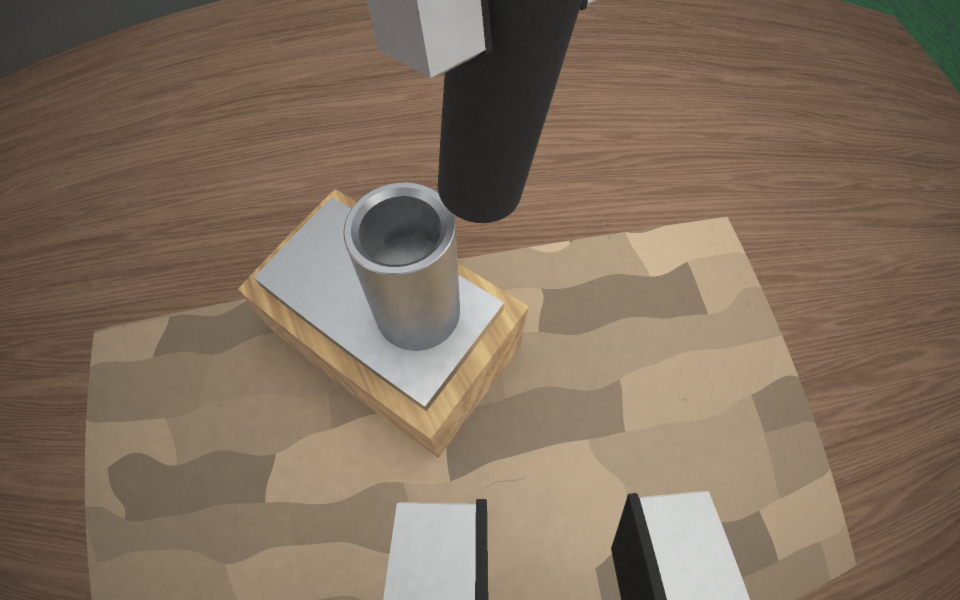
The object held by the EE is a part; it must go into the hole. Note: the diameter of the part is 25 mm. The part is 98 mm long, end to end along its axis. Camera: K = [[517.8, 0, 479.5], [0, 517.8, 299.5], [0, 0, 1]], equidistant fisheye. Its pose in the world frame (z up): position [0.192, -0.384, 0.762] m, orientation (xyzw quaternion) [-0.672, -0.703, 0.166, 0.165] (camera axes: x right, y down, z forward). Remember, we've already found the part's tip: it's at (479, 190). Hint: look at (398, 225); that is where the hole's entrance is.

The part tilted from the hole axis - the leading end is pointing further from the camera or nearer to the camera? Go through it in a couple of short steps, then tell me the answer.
If it were straight, the part would be seen about 39° from end-on
It's seen about 34° from end-on
Its top leans 39 - 34 = 5° nearer to the camera, so its leading end points further from the camera
=> Further
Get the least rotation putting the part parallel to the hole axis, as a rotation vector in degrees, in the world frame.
[5, -5, 0]
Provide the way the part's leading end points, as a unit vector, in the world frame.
[-0.09, -0.10, -0.99]
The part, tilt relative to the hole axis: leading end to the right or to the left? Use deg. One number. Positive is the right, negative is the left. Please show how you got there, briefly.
Leading end at (479, 190)
50 mm back along its center line: (502, 67)
If it were straight, that would be at (481, 53)
The difference has a component of 17.9 px to the right
At about 4.47 px/mm, that's 17.9 / 4.47 = 4.0 mm
Its top leans asin(4.0 / 50) = 5° that way, so its leading end points to the left
=> -5
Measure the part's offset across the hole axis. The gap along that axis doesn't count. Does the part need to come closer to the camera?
Yes.
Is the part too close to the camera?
No.
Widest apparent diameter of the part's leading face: 70 px
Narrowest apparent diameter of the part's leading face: 57 px
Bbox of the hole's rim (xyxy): [357, 192, 440, 261]
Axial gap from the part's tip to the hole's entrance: 7.6 mm
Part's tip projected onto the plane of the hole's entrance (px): (479, 205)
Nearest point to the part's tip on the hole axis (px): (395, 210)
